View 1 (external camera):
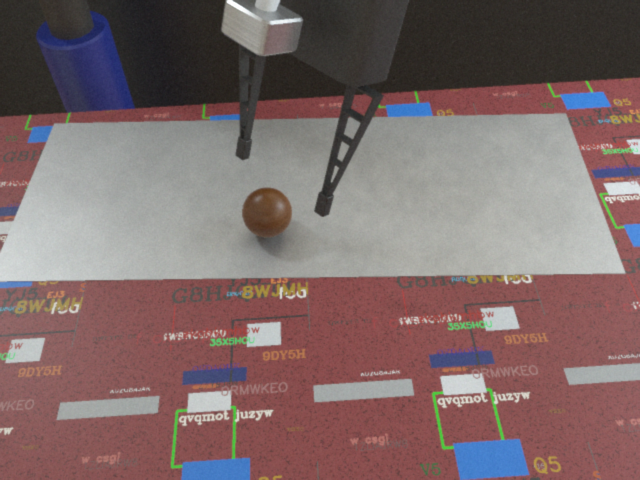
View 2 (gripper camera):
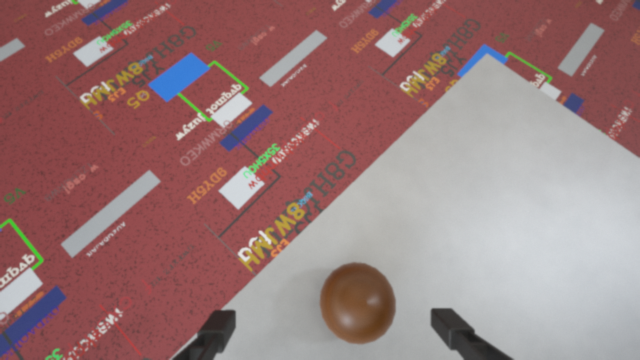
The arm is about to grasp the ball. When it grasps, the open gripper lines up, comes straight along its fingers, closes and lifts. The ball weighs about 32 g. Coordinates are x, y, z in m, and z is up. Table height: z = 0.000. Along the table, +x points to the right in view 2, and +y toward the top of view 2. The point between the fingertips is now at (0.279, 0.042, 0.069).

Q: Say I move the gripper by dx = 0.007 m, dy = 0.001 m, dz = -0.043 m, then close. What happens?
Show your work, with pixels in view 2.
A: Open fingertips: (265, 310) and (414, 309)
Their height above the table: 0.026 m
Way in: clear.
The fingers overlap it by 0.019 m from their tips.
Width at the pads: 0.044 m
Once gripped, the pads press on it about 15° from head-on.
Weight: about 32 g
Center of mass: (357, 301)
The pads can hold that.
Answer: It's held firmly, and lifts cleanly.
